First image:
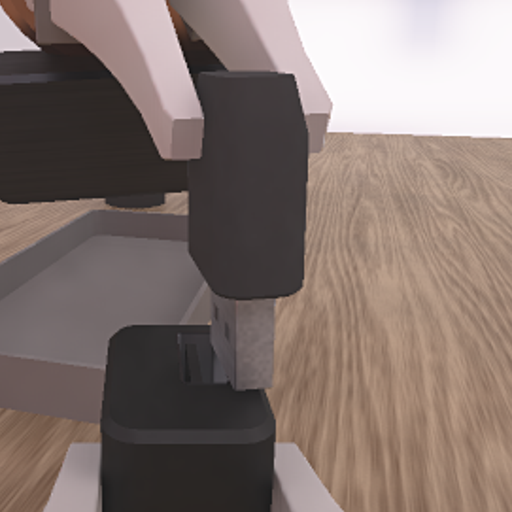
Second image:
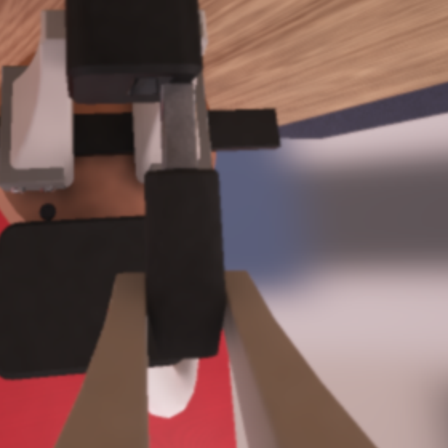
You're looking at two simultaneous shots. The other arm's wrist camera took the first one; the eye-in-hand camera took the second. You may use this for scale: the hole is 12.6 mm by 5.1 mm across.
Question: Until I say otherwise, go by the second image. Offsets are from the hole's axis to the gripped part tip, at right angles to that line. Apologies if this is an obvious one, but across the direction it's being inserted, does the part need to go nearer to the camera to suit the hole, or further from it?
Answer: nearer

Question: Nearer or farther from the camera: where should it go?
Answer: nearer

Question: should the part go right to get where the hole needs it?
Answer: no

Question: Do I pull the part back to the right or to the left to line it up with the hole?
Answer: left
